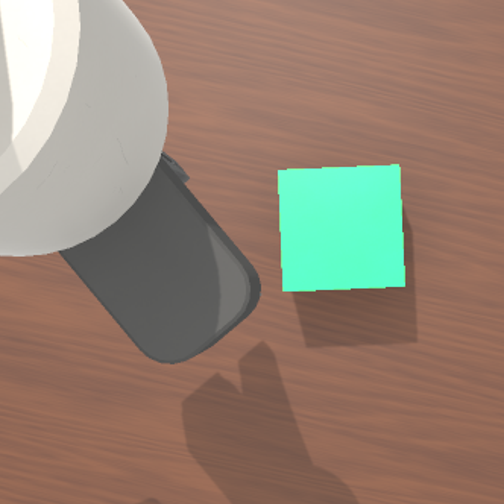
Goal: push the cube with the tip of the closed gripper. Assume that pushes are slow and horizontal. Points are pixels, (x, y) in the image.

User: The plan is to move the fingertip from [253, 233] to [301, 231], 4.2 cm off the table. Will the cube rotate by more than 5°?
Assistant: No
